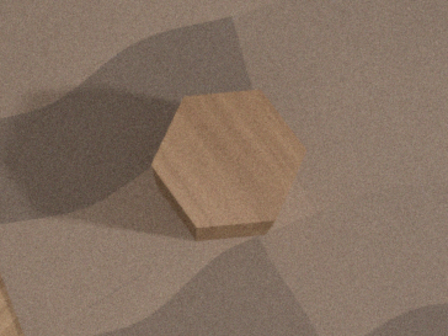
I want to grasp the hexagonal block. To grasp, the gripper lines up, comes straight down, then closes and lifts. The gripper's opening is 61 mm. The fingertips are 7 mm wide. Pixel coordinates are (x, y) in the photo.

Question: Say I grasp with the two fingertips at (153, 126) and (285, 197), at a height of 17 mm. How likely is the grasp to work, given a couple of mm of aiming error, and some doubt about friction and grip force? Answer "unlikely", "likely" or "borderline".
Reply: borderline
